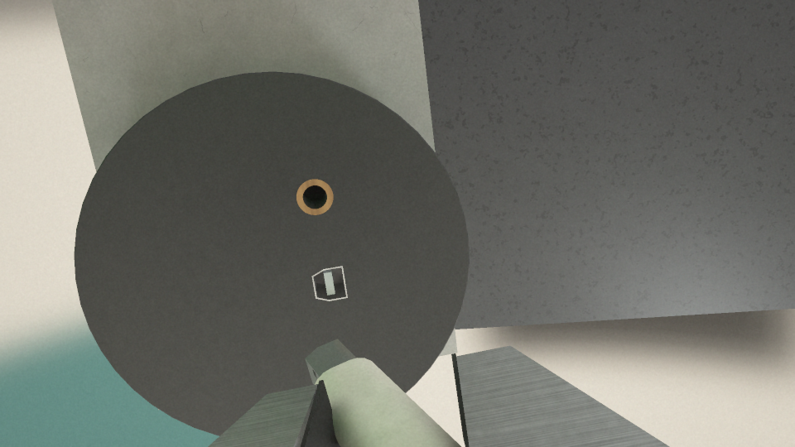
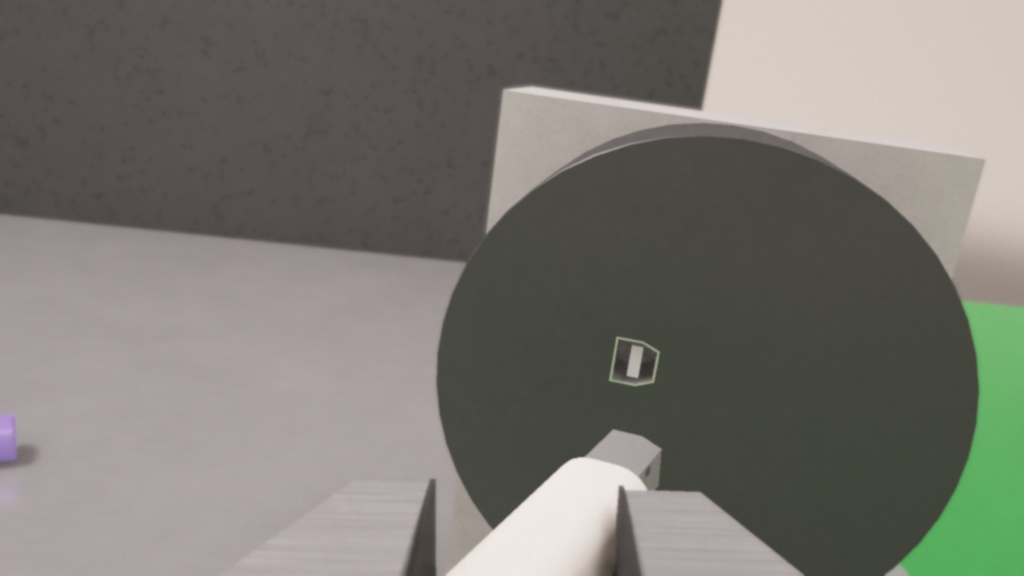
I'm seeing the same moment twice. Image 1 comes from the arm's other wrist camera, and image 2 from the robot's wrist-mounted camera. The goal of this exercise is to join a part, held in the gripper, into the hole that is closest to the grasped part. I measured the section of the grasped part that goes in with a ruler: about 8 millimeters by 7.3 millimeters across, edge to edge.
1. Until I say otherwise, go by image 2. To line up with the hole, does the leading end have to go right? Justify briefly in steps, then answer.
Leading end at [636, 460], hole at [634, 363]
Gap along the axis ≈ 42.7 mm
Pushed straight in, it lands at [649, 359]
Its miss has a component of 14.3 px right
Scale that way ≈ 5.23 px/mm
Offset = 14.3 / 5.23 = 2.7 mm
Answer: no

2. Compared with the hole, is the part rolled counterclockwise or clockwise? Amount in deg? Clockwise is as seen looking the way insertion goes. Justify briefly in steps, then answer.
Across its leading end, its midline runs from [612, 454] to [660, 466]
Matched to the hole, that would run from [612, 452] to [660, 469]
So it's rolled about 6° counterclockwise
Answer: 6° counterclockwise

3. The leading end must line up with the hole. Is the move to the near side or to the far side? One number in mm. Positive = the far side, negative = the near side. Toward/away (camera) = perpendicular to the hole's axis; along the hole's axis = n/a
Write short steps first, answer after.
Image 2: leading end at [636, 460], hole at [634, 363]
Image 1: leading end at [325, 363], hole at [329, 284]
Let g be the gap along the axis, d the offset away from image 2's camera, and s the offset to the right in image 2
s ≈ 2.7 mm
In image 2 it looks 13.6 mm out along the axis: 0.35 g + 0.94 d - 0.02 s = 13.6
In image 1 it looks 15.4 mm out along the axis: 0.33 g - 0.94 d + 0.06 s = 15.4
Solving: g = 42.5 mm, d = -1.3 mm
Answer: 1.3

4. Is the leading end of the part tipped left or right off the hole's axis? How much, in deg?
17° right
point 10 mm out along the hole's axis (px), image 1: [331, 297]
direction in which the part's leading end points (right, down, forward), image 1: [-0.42, -0.16, 0.89]
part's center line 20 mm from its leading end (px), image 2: [579, 524]
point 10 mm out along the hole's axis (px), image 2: [631, 381]
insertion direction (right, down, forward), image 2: [0.19, -0.25, 0.95]
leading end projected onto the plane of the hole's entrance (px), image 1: [320, 290]
